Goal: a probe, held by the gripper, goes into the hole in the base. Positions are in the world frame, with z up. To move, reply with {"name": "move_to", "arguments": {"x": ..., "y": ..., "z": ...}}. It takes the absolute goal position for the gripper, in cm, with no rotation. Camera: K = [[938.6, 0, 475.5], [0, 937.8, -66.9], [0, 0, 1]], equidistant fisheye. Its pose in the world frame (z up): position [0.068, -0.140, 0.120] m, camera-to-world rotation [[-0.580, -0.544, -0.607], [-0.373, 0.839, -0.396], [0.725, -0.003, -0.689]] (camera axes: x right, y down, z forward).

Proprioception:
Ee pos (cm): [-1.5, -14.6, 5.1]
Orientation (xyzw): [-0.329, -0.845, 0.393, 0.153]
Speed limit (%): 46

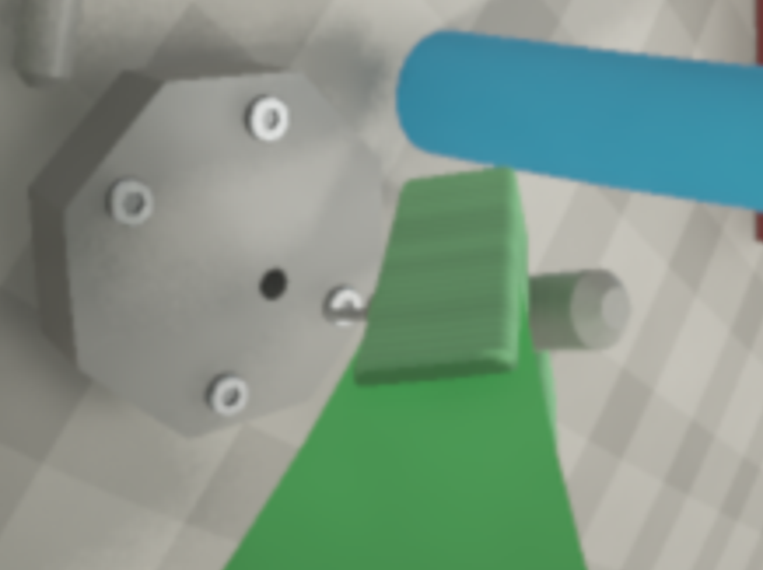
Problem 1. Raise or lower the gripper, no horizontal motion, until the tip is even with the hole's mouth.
{"name": "move_to", "arguments": {"x": -1.5, "y": -14.6, "z": 4.3}}
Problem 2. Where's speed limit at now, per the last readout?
46%
